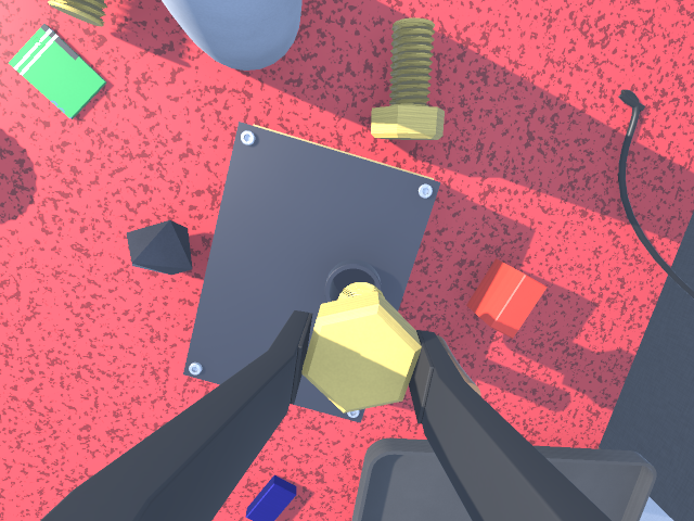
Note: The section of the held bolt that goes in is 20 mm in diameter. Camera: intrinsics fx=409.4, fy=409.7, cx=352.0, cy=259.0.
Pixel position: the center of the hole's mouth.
(353, 292)
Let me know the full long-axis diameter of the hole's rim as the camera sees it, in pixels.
48 px
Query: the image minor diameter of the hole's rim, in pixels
46 px
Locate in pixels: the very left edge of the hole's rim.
(329, 291)
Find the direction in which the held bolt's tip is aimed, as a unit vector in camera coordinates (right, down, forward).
[0.02, -0.23, 0.97]
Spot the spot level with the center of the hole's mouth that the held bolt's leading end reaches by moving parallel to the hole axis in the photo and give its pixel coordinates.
(361, 292)
